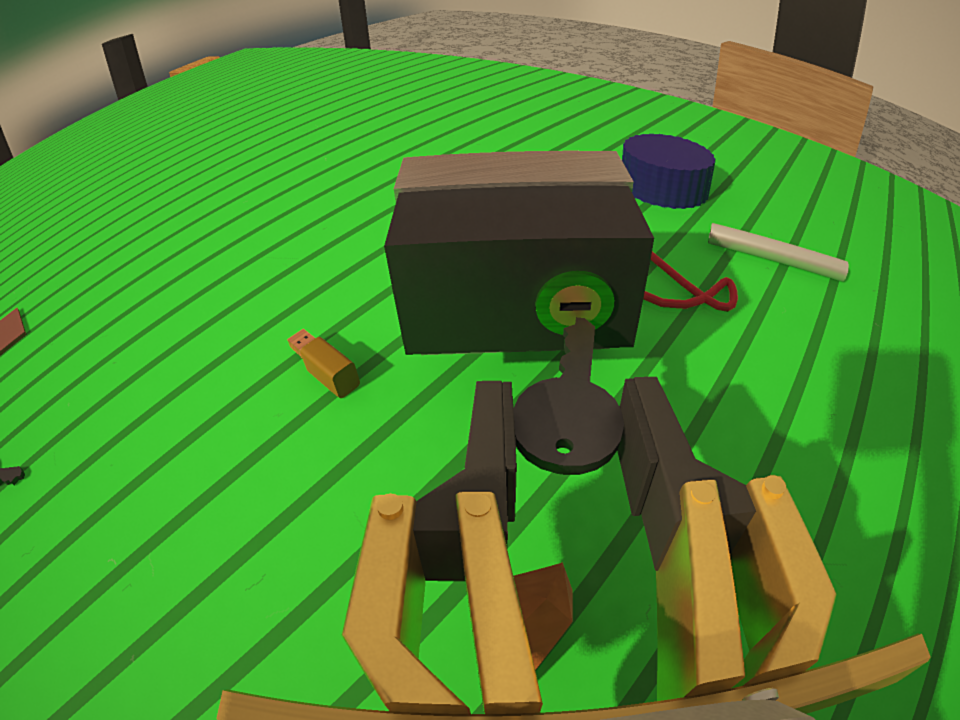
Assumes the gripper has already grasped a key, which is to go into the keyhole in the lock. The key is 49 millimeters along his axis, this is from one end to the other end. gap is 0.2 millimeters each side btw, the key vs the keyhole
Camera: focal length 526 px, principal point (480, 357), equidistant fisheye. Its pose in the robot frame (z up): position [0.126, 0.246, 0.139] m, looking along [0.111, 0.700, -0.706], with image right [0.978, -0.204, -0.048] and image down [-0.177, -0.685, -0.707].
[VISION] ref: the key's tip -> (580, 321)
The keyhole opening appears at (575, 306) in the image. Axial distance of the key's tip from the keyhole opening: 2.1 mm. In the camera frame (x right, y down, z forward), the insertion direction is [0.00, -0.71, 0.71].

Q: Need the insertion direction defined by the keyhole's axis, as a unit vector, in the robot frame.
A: [0.20, 0.98, 0.00]
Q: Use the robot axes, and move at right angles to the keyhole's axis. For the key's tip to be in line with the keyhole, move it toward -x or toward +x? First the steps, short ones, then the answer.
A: Move to the right ≈ -0.4 mm, along [0.95, -0.20, 0.23]
Move away from the viewer ≈ -3.9 mm, along [0.23, -0.05, -0.97]
x: -0.4 × 0.95 + -3.9 × 0.23 = -1.3 mm
Answer: -x
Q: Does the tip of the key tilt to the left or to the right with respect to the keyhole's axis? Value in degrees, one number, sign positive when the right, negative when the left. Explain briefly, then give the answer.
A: Tip at (580, 321)
30 mm back along its center line: (570, 403)
If it were straight, that would be at (596, 404)
The difference has a component of 25.7 px to the left
At about 4.2 px/mm, that's 25.7 / 4.2 = 6.1 mm
Its tail end leans asin(6.1 / 30) = 12° that way, so its tip points to the right
Answer: 12
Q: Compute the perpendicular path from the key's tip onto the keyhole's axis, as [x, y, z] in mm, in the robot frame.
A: [-1.3, 0.3, 3.7]
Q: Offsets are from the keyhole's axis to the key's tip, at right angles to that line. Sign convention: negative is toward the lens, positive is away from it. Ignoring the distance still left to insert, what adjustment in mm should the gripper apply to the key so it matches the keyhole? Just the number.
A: -3.9
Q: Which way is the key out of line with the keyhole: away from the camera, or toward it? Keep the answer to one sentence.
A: It is out of line away from the camera.
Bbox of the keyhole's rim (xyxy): [559, 301, 591, 311]
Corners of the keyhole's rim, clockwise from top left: (560, 302), (591, 301), (590, 310), (559, 311)
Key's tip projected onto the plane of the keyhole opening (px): (579, 316)
